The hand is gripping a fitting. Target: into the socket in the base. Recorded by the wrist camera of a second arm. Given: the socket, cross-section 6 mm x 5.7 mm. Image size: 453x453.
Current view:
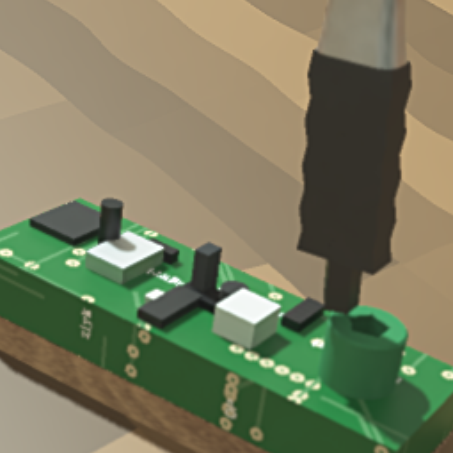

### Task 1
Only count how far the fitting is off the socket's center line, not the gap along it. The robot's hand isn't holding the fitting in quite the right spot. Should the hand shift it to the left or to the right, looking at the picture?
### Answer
It should shift it to the right.

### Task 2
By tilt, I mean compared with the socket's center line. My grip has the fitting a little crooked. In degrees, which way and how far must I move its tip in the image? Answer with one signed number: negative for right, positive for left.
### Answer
6°

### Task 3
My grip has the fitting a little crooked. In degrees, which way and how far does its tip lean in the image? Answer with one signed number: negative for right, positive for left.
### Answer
-6°
